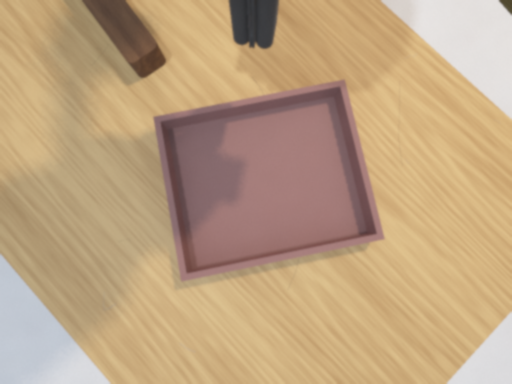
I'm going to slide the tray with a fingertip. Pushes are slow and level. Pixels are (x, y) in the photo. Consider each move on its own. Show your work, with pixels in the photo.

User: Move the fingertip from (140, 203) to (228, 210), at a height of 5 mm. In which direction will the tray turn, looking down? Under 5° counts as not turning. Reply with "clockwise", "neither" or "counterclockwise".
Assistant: Center of mass: (265, 179)
Looking along the push, its line passes 22 mm right of the center of mass.
Pushing on the right turns it counterclockwise.
Answer: counterclockwise

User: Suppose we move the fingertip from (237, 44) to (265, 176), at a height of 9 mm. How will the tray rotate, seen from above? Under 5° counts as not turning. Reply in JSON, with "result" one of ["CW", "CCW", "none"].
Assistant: Center of mass: (265, 179)
The line of the push goes through the center of mass.
That leaves almost no lever to turn it.
Answer: {"result": "none"}

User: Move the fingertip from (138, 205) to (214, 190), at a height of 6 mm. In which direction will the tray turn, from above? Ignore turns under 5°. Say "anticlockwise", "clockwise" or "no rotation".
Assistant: Center of mass: (265, 179)
The line of the push goes through the center of mass.
That leaves almost no lever to turn it.
Answer: no rotation

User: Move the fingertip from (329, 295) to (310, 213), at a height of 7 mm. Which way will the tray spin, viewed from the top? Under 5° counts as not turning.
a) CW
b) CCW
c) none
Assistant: Center of mass: (265, 179)
Looking along the push, its line passes 24 mm right of the center of mass.
Pushing on the right turns it counterclockwise.
Answer: b

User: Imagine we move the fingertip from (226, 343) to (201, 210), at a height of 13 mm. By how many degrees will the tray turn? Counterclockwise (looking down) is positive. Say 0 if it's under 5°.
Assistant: Center of mass: (265, 179)
Looking along the push, its line passes 44 mm left of the center of mass.
Pushing on the left turns it clockwise.
Answer: -25

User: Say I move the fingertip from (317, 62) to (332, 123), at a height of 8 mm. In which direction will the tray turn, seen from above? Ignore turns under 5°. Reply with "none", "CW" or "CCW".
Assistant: Center of mass: (265, 179)
Looking along the push, its line passes 52 mm left of the center of mass.
Pushing on the left turns it clockwise.
Answer: CW

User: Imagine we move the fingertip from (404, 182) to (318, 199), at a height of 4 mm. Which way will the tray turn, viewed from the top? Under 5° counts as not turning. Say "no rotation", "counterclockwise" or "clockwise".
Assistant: Center of mass: (265, 179)
Looking along the push, its line passes 20 mm left of the center of mass.
Pushing on the left turns it clockwise.
Answer: clockwise

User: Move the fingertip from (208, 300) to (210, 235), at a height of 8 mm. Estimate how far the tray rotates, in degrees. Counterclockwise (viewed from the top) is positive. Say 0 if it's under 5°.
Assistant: Center of mass: (265, 179)
Looking along the push, its line passes 36 mm left of the center of mass.
Pushing on the left turns it clockwise.
Answer: -16
